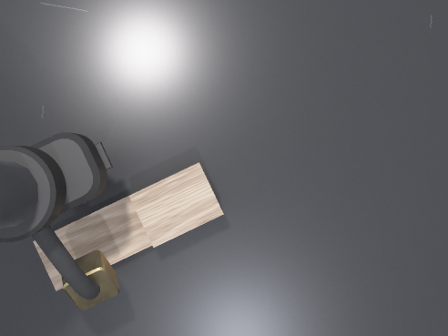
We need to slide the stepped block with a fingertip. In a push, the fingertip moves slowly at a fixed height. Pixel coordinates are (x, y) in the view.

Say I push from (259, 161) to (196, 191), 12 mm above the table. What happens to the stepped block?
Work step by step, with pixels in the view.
In the view, it goes mostly left.
The center of mass is at (147, 217).
The push's line passes through the center of mass.
Pushing left, through the center of mass, slides it with almost no turn.
Answer: It slides along with almost no turn.
